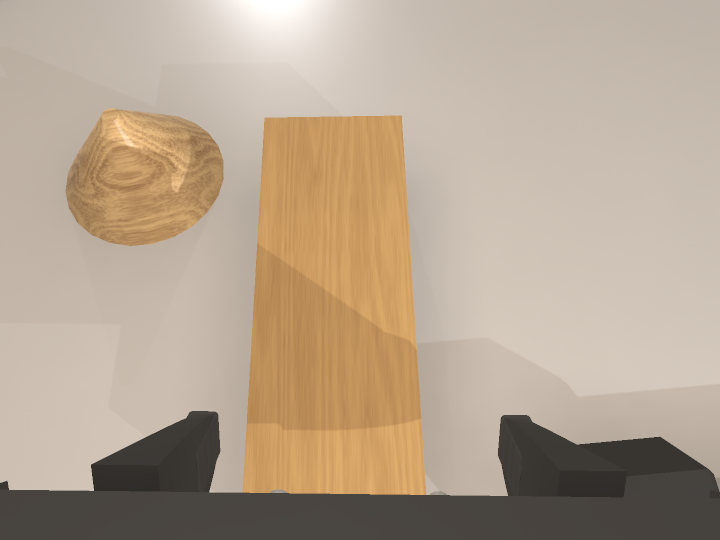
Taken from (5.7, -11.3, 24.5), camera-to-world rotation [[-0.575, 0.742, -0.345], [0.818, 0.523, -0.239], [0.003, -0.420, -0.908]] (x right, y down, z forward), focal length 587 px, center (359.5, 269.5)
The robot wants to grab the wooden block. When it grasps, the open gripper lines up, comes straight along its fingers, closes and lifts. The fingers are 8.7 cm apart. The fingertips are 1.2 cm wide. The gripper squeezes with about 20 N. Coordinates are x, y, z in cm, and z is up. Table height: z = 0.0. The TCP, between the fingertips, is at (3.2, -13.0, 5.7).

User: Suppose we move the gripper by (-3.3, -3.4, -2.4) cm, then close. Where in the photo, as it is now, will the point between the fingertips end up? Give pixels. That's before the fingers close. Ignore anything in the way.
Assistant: (335, 318)

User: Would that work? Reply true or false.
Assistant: true

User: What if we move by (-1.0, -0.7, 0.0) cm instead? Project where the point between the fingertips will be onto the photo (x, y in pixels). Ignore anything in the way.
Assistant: (358, 395)
